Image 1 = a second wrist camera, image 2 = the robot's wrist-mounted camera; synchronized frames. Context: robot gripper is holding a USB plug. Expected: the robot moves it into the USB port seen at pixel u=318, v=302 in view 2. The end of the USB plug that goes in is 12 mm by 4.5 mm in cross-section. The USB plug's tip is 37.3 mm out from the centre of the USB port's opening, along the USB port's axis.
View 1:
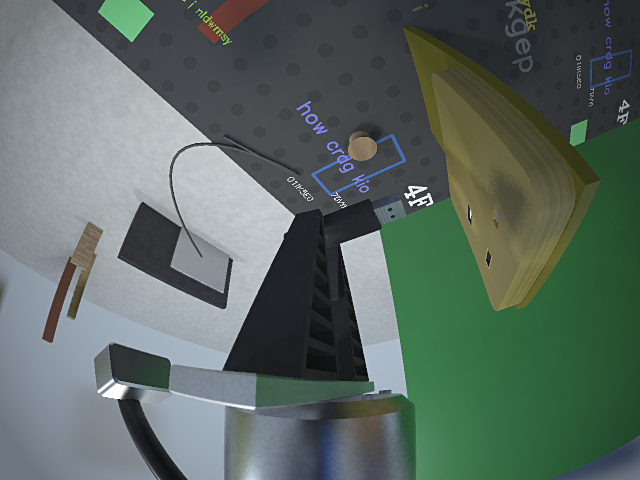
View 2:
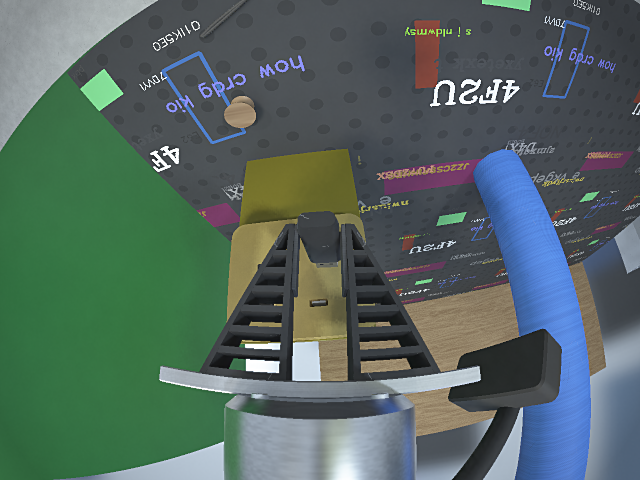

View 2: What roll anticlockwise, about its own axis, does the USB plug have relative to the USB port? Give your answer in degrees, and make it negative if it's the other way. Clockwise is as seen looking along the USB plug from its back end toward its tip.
-3.6
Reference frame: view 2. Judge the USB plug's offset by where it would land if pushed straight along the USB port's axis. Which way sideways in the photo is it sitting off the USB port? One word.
right
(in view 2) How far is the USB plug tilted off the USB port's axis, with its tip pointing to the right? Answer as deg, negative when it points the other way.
1.8
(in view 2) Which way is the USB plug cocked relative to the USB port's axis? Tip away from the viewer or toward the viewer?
Away
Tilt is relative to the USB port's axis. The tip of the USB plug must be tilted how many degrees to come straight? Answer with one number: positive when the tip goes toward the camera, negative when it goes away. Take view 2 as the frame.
+1.8°
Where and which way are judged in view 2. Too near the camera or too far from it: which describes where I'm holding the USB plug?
Too far from it.
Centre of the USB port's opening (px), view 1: (496, 216)
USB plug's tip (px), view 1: (402, 204)
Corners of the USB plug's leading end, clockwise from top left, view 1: (398, 191), (401, 199), (407, 216), (404, 208)
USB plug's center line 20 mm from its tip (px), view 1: (358, 220)
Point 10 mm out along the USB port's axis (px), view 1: (475, 223)
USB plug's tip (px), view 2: (327, 263)
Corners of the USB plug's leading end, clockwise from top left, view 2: (316, 260), (337, 259), (337, 267), (316, 267)
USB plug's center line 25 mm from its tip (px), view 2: (323, 246)
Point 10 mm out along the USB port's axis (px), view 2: (317, 299)
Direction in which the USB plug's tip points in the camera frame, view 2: [0.11, 0.42, 0.90]
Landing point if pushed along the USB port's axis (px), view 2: (330, 283)
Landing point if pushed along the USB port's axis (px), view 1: (484, 179)
